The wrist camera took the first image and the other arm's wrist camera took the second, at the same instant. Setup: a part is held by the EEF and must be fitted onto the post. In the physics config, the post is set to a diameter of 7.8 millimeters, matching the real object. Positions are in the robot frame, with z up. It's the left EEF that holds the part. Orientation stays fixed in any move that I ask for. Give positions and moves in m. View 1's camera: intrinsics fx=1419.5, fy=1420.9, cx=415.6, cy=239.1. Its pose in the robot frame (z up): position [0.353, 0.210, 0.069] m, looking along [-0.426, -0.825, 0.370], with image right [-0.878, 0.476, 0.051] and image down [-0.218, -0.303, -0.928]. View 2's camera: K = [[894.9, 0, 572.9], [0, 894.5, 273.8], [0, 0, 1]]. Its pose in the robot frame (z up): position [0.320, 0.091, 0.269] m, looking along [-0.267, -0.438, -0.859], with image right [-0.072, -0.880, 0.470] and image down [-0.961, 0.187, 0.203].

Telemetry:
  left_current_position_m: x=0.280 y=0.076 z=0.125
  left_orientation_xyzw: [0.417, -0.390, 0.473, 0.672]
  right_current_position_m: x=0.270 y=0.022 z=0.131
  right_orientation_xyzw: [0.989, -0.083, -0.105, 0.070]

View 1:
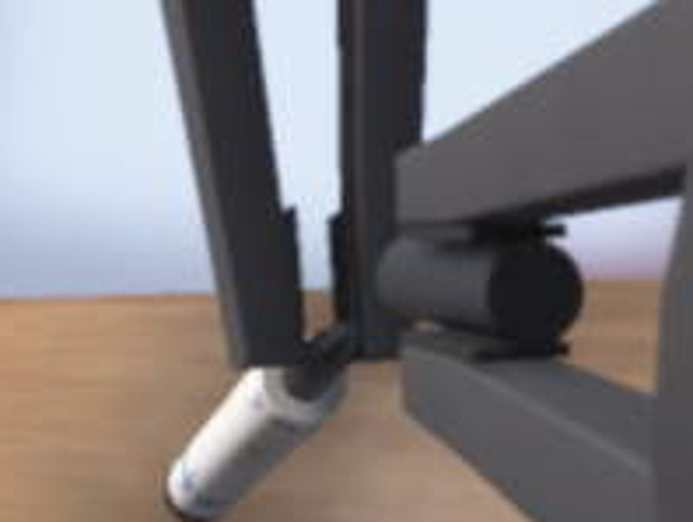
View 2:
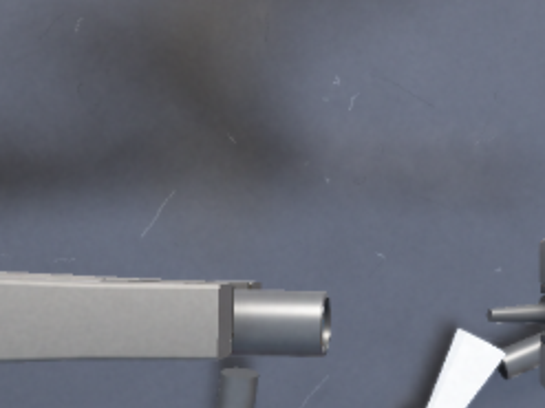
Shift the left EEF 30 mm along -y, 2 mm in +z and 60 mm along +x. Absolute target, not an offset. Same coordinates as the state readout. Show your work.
Now at x=0.280 y=0.076 z=0.125
Move by x=0.060 y=-0.030 z=0.002
x: 0.280 + 0.060 = 0.340
y: 0.076 - 0.030 = 0.046
z: 0.125 + 0.002 = 0.127
Final answer: x=0.340 y=0.046 z=0.127
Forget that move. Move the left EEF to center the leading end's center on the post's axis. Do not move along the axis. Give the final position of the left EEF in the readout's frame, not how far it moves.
x=0.281 y=0.076 z=0.126
